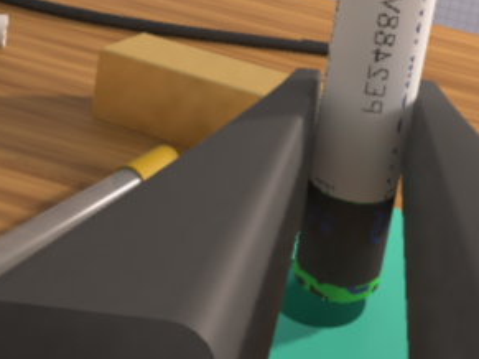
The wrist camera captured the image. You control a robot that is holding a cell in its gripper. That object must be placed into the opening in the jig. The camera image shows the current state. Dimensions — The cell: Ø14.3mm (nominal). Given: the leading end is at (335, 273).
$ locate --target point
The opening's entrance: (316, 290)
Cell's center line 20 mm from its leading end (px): (356, 161)
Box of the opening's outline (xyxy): [265, 257, 366, 328]
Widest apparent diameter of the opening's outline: 103 px
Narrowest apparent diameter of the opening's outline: 68 px
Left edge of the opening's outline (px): (266, 277)
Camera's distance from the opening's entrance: 10.9 cm
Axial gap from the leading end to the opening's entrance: 3.4 mm
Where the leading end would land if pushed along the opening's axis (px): (331, 291)
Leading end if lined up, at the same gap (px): (320, 272)
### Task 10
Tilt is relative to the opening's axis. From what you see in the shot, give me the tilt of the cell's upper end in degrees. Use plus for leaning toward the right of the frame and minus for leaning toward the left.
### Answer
-3°
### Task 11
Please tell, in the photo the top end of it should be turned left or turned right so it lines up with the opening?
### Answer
right
